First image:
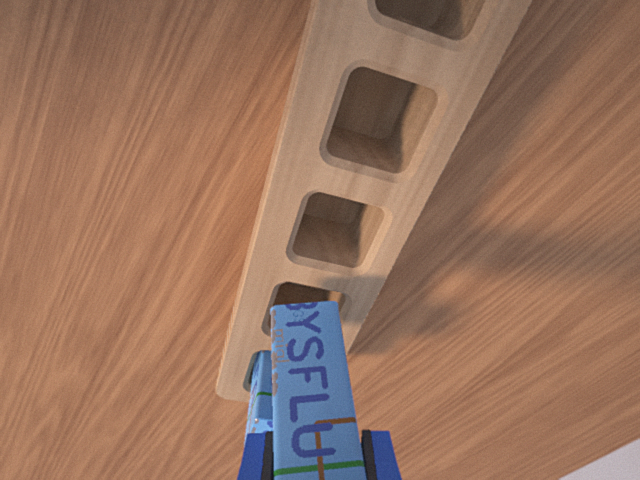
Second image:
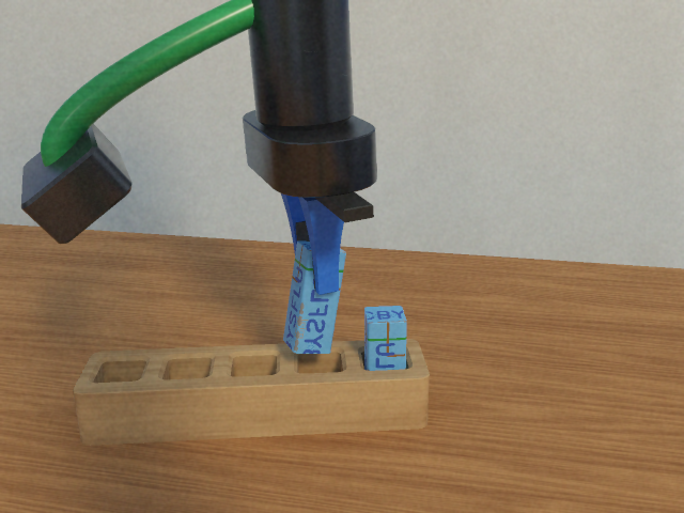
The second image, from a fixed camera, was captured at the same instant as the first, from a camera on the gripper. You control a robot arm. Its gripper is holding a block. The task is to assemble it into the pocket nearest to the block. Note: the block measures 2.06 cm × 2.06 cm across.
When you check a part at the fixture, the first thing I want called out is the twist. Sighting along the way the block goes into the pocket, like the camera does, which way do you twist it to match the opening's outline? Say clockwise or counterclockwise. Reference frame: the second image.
clockwise
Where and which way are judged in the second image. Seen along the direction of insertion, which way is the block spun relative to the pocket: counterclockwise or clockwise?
It's spun counterclockwise.
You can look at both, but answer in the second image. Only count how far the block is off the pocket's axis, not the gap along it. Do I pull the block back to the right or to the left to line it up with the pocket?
right
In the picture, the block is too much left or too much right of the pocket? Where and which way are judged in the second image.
Too much left
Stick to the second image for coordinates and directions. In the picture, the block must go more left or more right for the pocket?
More right
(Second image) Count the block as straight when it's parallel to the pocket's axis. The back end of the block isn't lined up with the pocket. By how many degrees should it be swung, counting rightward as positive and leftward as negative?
-9.7°
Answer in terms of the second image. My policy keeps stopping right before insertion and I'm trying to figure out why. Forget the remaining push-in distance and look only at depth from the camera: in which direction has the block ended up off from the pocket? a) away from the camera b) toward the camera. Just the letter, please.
b
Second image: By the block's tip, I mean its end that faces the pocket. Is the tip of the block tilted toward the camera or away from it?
toward
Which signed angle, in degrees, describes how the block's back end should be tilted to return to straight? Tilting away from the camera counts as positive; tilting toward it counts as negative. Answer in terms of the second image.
-7.4°
